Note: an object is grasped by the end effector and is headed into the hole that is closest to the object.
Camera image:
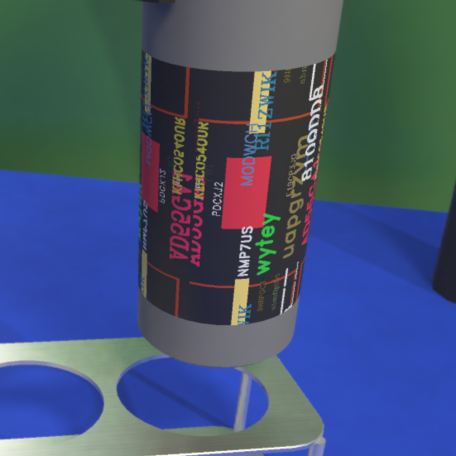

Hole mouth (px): (192, 390)
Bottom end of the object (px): (214, 325)
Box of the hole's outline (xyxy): [116, 352, 269, 436]
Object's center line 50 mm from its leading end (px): (224, 203)
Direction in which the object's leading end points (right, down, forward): [0.02, 0.84, 0.54]
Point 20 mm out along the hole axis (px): (196, 346)
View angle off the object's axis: 57°
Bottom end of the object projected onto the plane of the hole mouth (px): (207, 386)
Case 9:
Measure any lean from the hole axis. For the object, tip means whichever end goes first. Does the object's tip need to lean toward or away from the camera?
It needs to lean toward the camera.
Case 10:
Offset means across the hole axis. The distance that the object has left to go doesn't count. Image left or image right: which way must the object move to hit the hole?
Image left
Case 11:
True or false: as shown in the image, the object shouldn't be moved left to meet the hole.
False
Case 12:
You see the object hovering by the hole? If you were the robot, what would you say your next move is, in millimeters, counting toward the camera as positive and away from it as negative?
+4.7 mm
